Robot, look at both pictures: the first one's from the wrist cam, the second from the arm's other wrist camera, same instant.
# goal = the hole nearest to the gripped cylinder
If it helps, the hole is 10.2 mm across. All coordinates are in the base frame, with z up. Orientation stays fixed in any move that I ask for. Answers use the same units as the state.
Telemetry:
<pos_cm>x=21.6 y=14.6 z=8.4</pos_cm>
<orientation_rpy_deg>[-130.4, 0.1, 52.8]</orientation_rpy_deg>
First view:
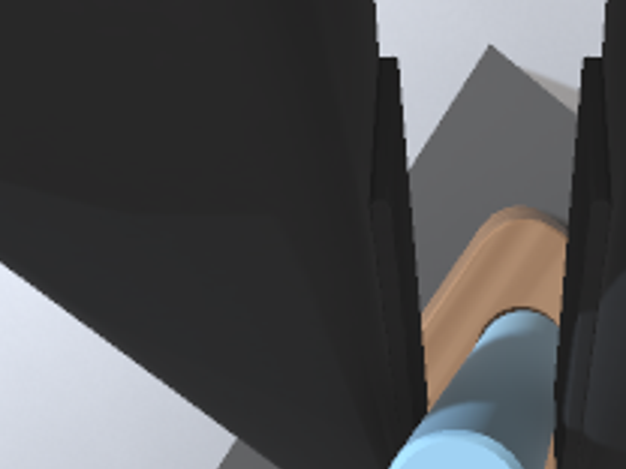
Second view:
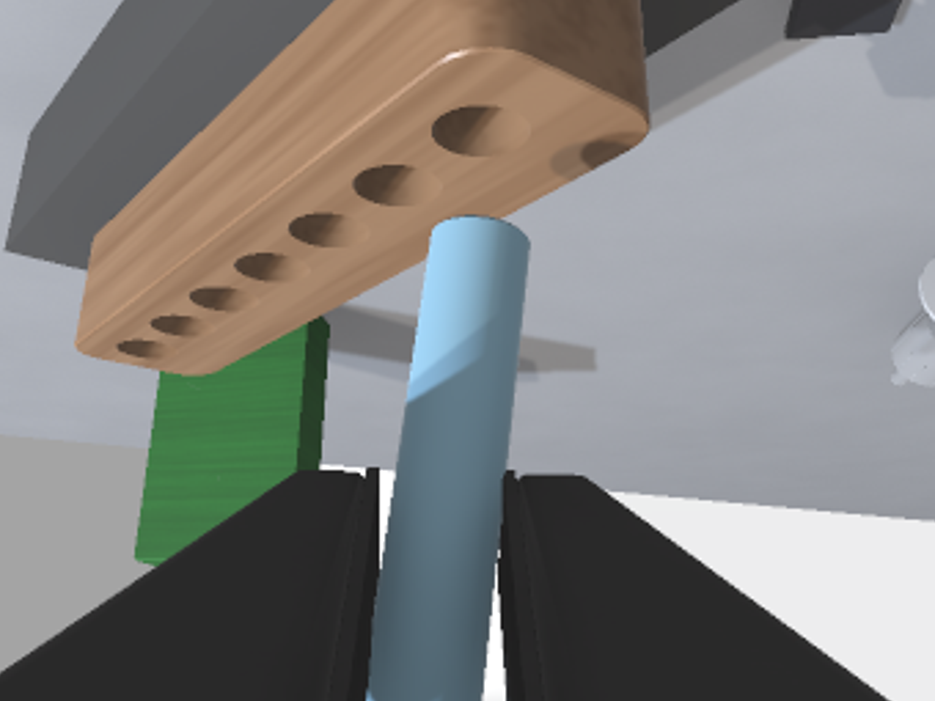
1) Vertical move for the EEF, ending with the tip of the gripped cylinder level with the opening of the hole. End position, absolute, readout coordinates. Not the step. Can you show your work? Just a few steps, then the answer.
Now at x=21.6 y=14.6 z=8.4
Move by x=0.0 y=0.0 z=-1.2
x: 21.6 + 0.0 = 21.6
y: 14.6 + 0.0 = 14.6
z: 8.4 - 1.2 = 7.2
Answer: x=21.6 y=14.6 z=7.2
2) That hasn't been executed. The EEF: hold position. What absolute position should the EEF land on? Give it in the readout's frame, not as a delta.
x=21.6 y=14.6 z=8.4
